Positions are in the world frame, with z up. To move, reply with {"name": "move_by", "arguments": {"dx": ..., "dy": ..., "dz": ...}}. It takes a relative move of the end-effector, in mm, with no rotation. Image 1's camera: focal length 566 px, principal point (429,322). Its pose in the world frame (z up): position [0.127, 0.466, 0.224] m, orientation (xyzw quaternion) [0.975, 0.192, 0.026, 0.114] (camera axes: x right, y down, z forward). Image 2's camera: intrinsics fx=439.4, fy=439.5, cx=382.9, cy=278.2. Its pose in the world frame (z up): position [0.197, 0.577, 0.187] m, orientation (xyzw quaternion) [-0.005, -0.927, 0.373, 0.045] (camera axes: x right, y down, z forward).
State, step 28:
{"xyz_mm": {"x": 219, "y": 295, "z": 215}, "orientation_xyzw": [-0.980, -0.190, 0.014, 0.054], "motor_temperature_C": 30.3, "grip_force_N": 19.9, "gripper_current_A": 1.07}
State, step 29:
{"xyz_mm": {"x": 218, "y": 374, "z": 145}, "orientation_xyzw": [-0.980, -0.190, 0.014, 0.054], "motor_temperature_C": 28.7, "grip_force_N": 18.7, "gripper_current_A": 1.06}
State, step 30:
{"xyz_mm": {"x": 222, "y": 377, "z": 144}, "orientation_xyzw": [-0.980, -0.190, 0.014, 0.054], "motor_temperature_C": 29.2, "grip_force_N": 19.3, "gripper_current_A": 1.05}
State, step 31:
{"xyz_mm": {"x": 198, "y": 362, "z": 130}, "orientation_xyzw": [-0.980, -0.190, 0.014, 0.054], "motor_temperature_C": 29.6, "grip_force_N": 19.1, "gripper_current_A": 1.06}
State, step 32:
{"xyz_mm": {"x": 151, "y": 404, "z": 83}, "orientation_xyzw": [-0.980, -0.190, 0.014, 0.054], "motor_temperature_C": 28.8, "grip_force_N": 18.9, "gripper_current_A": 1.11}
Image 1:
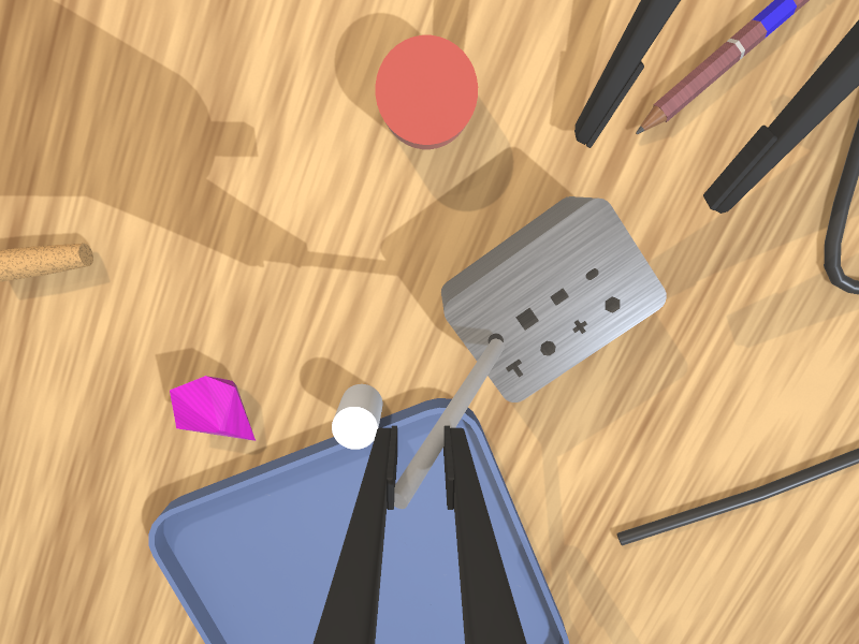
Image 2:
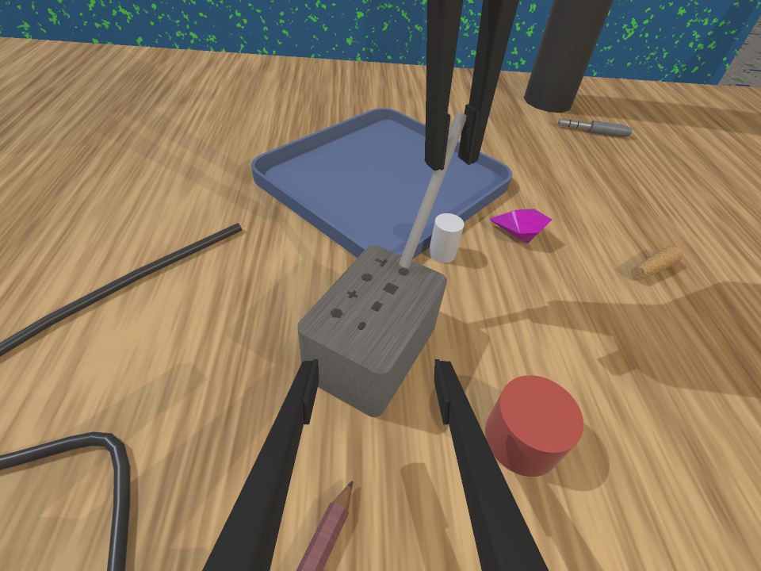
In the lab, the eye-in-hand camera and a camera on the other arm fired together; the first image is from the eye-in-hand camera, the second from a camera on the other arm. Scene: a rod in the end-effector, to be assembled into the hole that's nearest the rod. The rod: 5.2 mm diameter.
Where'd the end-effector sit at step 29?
{"x": 218, "y": 374, "z": 145}
